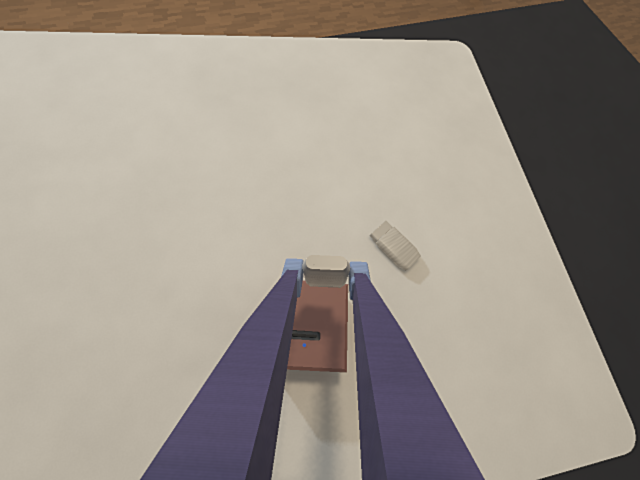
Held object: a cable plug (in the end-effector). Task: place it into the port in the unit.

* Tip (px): (325, 282)
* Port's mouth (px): (304, 335)
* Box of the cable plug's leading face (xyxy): [308, 277, 342, 287]
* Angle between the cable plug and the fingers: 47.6°
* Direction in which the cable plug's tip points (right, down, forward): [0.01, 0.35, 0.94]
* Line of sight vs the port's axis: 6.8°
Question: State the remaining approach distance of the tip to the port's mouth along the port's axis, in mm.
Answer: Can't tell exactly from nearly end-on: probably 20 to 40 mm. A side view would help.
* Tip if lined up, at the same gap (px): (310, 331)
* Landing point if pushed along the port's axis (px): (317, 293)
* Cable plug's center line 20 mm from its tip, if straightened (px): (332, 272)
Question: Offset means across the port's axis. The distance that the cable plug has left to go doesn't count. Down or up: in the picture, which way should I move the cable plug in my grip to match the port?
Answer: down
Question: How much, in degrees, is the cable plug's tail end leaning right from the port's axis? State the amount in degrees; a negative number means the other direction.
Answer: -8.6
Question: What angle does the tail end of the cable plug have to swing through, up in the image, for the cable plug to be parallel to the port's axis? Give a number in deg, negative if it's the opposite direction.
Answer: 0.1
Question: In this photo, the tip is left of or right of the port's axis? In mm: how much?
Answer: 7.3 mm right
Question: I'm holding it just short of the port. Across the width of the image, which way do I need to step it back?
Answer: To the left.
